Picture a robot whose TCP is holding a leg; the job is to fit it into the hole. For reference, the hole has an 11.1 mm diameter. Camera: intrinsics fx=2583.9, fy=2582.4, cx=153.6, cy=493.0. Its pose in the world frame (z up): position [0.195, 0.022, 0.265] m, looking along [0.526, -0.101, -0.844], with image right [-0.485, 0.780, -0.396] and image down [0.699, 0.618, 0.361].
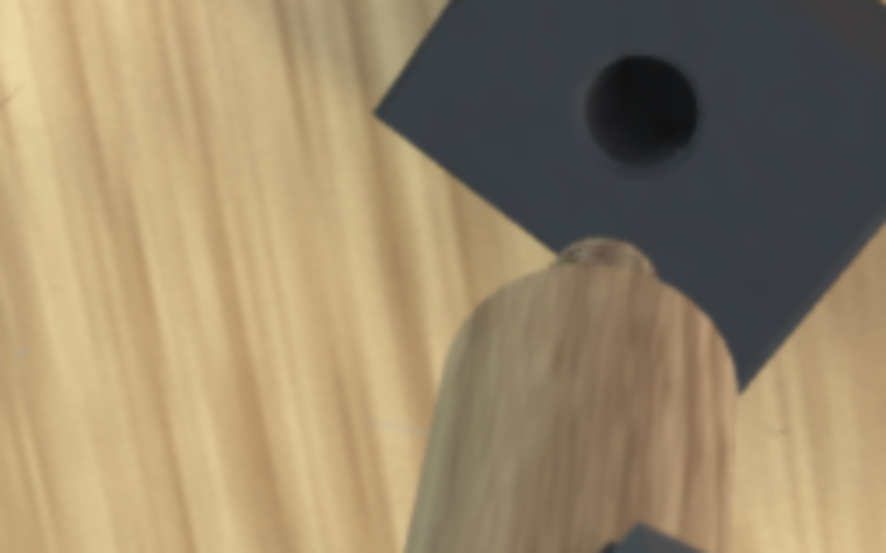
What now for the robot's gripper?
Swing the leg's back end 11° left and 7° up in the image, pivoting on its tip. Move the leg 0.61 cm left and 0.57 cm up in the image. Then guide it straight in.
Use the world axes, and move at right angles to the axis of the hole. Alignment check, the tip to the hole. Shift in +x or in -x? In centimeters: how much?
0.16 cm -x
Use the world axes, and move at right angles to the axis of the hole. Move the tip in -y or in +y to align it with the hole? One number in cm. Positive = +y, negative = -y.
-0.81
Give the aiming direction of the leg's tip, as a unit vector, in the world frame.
[0.00, -0.24, -0.97]
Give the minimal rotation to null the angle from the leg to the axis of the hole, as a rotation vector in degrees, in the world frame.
[14, 0, 0]
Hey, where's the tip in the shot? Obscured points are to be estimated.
(601, 288)
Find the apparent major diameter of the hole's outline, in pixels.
114
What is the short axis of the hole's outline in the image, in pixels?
110
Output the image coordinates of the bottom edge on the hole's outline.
(634, 169)
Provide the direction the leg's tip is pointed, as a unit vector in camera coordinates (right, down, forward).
[0.20, -0.50, 0.84]
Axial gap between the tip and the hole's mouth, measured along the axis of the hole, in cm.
3.68 cm
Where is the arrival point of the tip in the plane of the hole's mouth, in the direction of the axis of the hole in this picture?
(695, 177)
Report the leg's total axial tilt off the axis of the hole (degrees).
14
